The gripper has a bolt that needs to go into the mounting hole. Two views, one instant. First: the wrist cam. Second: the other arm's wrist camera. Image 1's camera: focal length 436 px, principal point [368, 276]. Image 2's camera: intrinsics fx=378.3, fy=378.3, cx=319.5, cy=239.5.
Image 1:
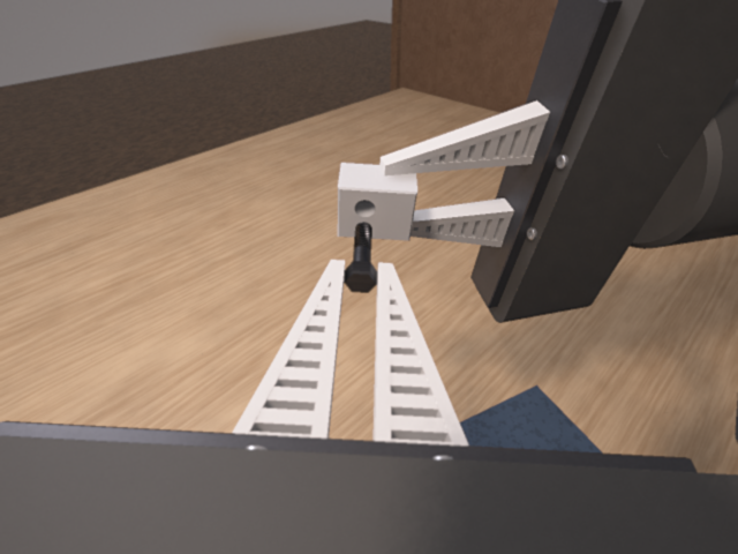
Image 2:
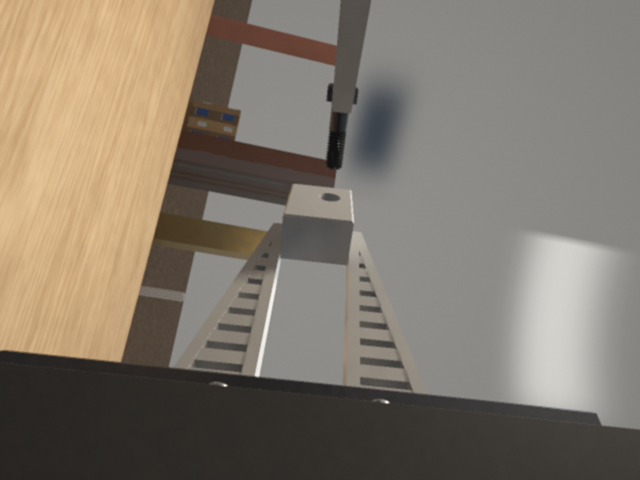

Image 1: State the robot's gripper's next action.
It's lined up and straight, so guide it straight in.
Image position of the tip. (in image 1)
[363, 228]
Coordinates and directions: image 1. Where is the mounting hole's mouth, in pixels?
[364, 208]
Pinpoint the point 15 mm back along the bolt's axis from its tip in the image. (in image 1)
[361, 258]
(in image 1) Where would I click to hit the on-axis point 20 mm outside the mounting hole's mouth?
[362, 245]
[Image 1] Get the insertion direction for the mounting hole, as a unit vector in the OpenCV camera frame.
[0.03, -0.71, 0.70]
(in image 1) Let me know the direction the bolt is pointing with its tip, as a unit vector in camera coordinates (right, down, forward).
[0.03, -0.71, 0.70]
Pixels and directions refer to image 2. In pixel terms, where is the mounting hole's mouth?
[329, 197]
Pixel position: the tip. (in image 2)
[333, 167]
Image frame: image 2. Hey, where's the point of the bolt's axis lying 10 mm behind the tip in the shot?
[336, 137]
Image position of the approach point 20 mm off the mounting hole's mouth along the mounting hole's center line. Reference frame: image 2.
[336, 140]
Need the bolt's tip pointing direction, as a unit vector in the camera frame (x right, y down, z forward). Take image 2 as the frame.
[-0.10, 0.87, 0.48]
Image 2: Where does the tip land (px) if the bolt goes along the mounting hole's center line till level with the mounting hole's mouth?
[329, 197]
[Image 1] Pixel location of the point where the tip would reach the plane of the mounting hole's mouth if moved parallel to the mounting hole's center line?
[364, 208]
